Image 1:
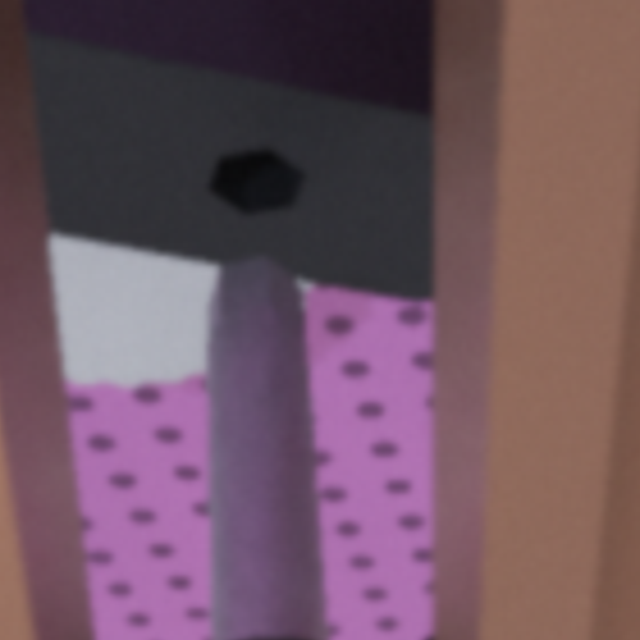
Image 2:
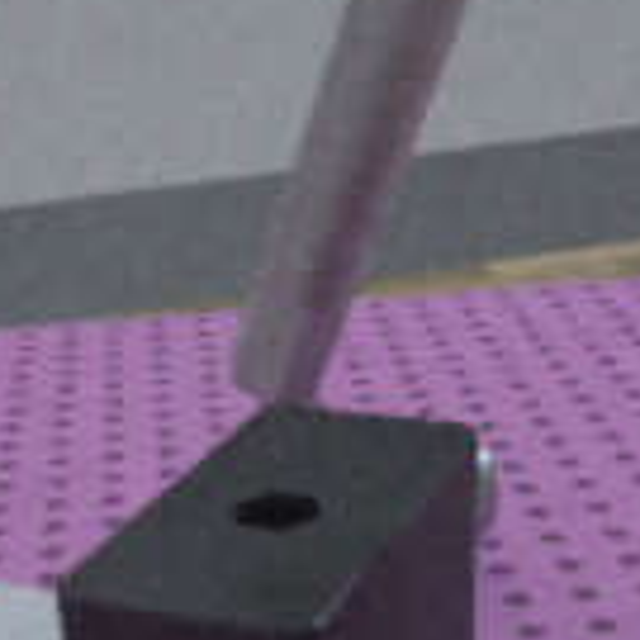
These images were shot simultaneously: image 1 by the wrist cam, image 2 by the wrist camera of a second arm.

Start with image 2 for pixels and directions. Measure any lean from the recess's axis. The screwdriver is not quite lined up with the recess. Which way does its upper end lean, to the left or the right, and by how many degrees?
To the right, 21°
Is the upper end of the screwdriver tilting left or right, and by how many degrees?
Right, 21 degrees
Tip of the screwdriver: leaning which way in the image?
Left
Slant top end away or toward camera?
away
